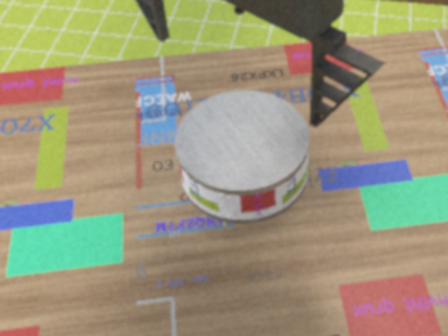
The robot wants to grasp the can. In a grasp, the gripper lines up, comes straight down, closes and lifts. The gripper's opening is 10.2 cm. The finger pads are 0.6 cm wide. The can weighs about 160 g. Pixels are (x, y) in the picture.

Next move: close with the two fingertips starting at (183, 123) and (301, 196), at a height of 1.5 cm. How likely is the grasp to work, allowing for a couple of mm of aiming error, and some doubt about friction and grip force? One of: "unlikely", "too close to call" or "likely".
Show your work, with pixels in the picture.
Way in: clear.
The fingers overlap it by 2.0 cm from their tips.
Width at the pads: 8.4 cm
Once gripped, the pads press on it head-on.
Weight: about 160 g
Center of mass: (243, 155), 0.3 cm horizontally from the middle of where it's gripped
The pads can hold that.
Answer: likely
